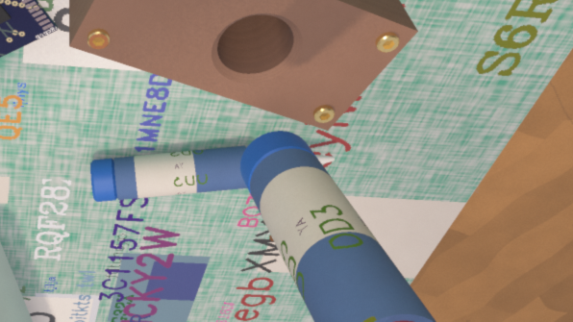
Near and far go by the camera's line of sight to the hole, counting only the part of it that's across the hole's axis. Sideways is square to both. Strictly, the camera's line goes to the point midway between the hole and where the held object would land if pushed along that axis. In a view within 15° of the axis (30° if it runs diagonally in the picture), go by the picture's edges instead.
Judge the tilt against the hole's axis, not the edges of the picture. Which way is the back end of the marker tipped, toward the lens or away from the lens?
Toward the lens

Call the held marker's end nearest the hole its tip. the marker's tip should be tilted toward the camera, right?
yes

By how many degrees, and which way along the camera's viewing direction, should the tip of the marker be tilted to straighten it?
17° toward the camera

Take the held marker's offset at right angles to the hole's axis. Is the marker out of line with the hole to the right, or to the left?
left

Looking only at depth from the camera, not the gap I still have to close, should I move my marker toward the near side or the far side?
Toward the near side.

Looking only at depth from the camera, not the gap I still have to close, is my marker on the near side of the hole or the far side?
It's on the far side.

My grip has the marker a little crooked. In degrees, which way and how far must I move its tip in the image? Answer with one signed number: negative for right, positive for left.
-9°

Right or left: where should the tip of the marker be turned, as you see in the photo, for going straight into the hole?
right
